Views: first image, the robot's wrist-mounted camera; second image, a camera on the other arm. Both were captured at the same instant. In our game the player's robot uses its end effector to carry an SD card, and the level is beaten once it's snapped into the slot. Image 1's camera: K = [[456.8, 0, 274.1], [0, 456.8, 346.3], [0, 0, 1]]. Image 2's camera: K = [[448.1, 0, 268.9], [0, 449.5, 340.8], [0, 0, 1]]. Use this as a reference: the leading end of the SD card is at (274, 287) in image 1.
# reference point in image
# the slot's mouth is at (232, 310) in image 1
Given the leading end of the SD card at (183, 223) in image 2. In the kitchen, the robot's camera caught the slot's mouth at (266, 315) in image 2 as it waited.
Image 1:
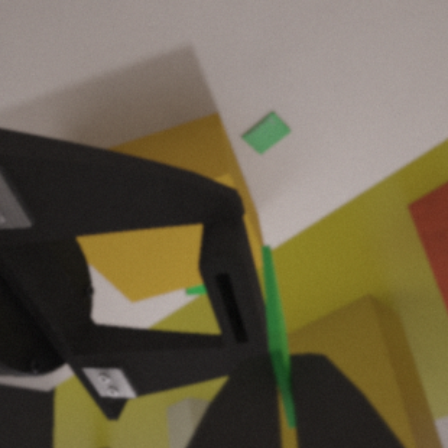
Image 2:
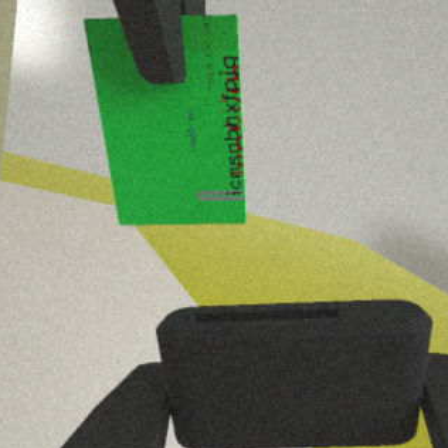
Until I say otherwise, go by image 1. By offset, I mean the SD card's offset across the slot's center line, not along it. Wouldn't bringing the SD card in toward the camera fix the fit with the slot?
No
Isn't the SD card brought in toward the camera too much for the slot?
Yes
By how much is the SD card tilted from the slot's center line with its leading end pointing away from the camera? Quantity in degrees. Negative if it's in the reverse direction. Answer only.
-1
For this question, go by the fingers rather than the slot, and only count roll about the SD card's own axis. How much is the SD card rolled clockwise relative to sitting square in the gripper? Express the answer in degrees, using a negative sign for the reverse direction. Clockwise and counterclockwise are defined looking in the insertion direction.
-7
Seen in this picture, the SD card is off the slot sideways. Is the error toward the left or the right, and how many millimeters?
Toward the right, 10.9 mm
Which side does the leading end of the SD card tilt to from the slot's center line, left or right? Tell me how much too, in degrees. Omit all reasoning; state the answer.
1° left
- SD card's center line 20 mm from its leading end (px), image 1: (280, 347)
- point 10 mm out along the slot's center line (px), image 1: (232, 334)
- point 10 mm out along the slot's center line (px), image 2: (263, 259)
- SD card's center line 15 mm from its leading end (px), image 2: (174, 136)
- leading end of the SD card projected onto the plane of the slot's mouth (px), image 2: (192, 288)
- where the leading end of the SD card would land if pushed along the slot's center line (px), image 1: (271, 256)
